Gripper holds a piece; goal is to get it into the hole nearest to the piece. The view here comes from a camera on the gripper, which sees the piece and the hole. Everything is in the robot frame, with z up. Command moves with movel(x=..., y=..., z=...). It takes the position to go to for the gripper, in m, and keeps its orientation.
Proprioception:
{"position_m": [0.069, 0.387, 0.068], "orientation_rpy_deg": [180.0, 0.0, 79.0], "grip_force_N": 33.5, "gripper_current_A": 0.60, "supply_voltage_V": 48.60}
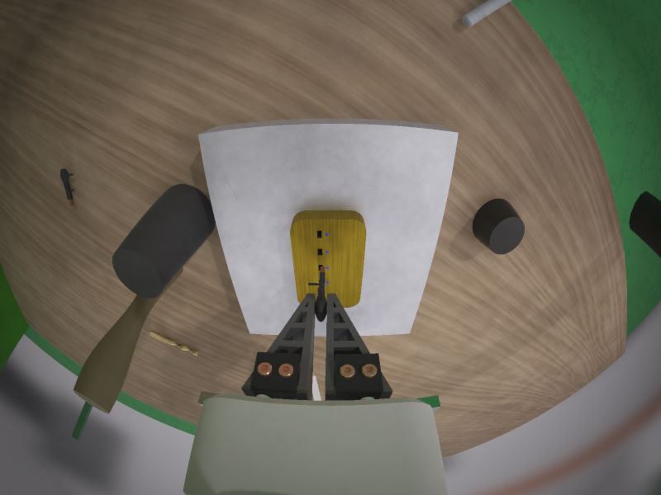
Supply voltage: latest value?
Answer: 48.60 V
